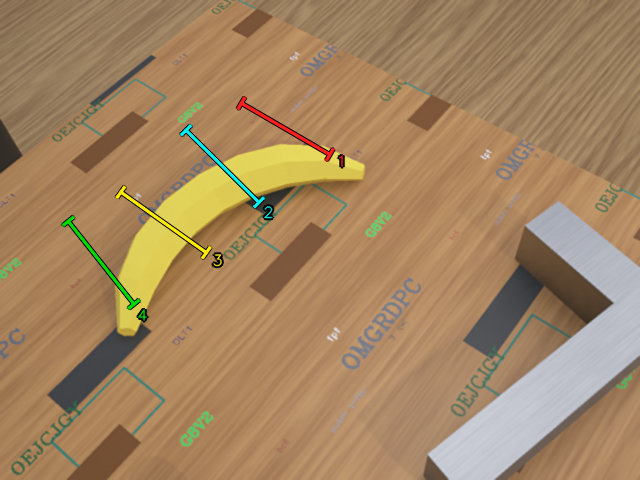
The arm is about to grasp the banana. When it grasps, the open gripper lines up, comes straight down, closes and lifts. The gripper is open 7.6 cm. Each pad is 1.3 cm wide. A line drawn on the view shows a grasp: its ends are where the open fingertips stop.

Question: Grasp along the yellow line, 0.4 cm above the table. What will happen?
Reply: It's held firmly, and lifts cleanly.

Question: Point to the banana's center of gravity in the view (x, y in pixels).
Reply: (219, 206)
